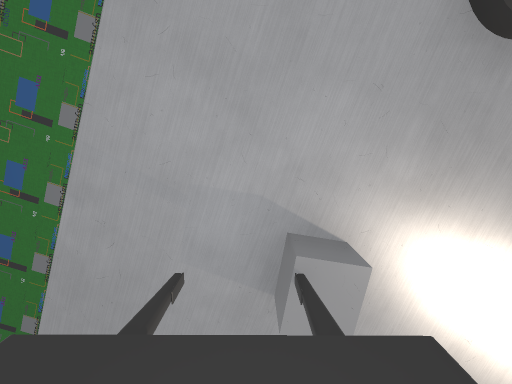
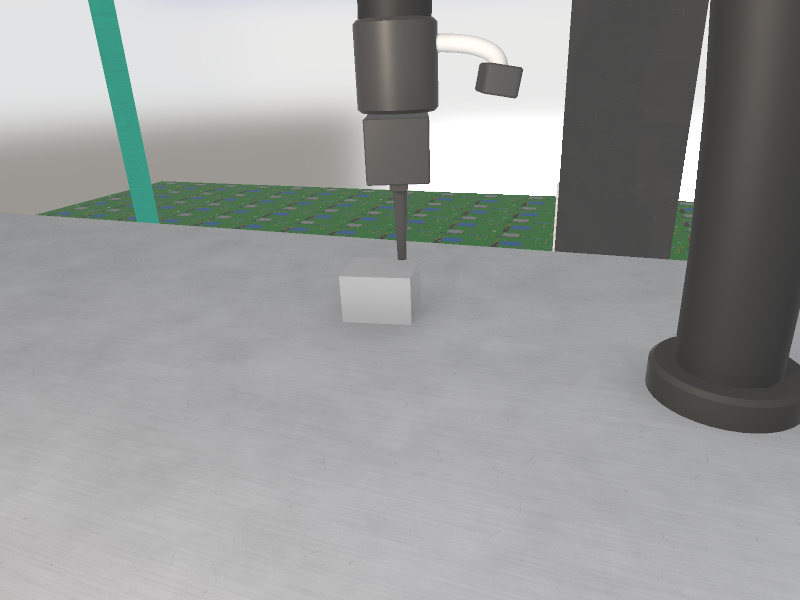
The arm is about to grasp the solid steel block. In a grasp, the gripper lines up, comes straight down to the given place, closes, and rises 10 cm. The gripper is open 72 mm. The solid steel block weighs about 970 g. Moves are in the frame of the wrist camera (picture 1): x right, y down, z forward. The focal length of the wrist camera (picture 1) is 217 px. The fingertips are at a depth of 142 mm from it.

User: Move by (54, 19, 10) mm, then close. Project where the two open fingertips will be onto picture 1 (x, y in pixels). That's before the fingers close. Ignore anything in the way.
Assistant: (266, 299) and (369, 300)

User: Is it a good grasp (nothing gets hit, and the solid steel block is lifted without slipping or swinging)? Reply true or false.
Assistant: true

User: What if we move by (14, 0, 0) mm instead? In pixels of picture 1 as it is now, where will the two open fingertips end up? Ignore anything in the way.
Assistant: (205, 277) and (315, 278)

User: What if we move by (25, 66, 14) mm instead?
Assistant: (225, 362) and (326, 363)

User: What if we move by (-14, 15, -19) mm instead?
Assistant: (148, 318) and (276, 318)

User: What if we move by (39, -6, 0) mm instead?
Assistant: (244, 268) and (354, 268)

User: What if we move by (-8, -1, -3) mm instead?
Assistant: (169, 277) and (282, 278)

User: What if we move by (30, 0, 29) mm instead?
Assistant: (235, 263) and (326, 263)

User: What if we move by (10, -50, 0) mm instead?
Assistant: (199, 200) and (309, 201)
